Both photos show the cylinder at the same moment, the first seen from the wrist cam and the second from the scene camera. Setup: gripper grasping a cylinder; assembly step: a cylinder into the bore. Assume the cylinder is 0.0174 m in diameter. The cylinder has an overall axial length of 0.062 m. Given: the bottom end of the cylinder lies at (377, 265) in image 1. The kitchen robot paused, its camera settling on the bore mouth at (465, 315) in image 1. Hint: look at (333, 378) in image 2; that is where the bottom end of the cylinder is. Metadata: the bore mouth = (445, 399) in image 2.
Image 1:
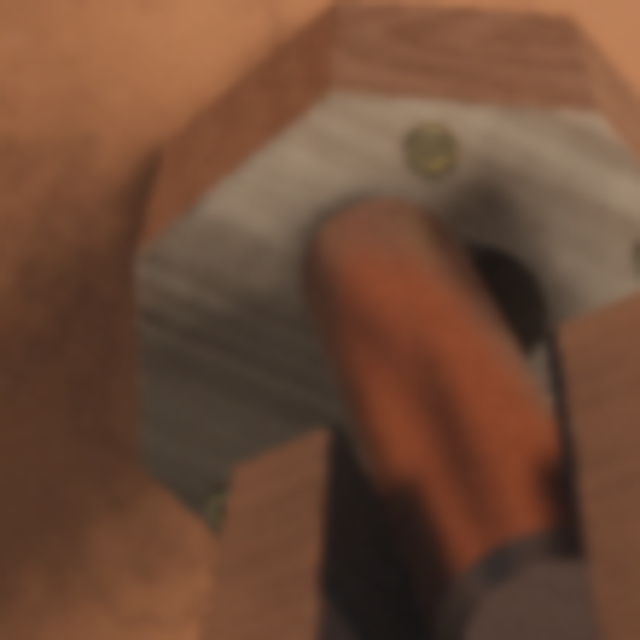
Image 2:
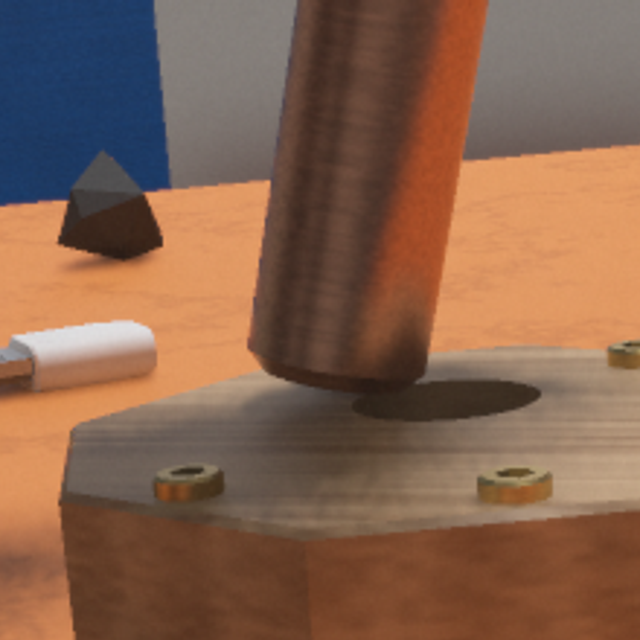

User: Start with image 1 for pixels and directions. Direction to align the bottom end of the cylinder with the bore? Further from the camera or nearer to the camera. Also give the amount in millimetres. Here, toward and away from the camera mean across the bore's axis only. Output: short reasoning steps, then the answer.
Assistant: Image 1: leading end at (377, 265), bore at (465, 315)
Image 2: leading end at (333, 378), bore at (445, 399)
Let g be the gap along the axis, d the offset away from image 1's camera, and s the offset to the right in image 1
s ≈ -9.3 mm
In image 1 it looks -5.9 mm out along the axis: 0.49 g + 0.87 d + 0.04 s = -5.9
In image 2 it looks 2.7 mm out along the axis: 0.98 g - 0.2 d + 0.05 s = 2.7
Solving: g = 1.7 mm, d = -7.3 mm
=> Further, 7.3 mm
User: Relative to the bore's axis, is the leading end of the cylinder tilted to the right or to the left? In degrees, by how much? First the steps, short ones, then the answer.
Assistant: Leading end at (377, 265)
50 mm back along its center line: (508, 542)
If it were straight, that would be at (370, 550)
The difference has a component of 137.9 px to the right
At about 12.14 px/mm, that's 137.9 / 12.14 = 11.4 mm
Its tail end leans asin(11.4 / 50) = 13° that way, so its leading end points to the left
=> Left, 13°
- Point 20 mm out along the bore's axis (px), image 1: (471, 414)
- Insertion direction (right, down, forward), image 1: [0.05, -0.53, 0.84]
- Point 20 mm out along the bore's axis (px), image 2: (433, 183)
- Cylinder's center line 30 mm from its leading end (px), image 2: (383, 58)
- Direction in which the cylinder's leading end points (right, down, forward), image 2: [-0.14, 0.94, 0.31]
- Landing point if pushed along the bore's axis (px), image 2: (334, 396)
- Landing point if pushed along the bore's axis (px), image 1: (377, 258)
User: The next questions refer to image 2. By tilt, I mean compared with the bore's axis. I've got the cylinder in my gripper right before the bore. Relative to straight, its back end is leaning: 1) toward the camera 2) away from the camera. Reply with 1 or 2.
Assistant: 2
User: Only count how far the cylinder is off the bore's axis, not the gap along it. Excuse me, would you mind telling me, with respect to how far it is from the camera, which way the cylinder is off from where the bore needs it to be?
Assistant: Too far from the camera
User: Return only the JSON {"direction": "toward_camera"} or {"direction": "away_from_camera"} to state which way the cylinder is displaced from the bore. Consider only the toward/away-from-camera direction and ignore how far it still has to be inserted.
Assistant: {"direction": "away_from_camera"}
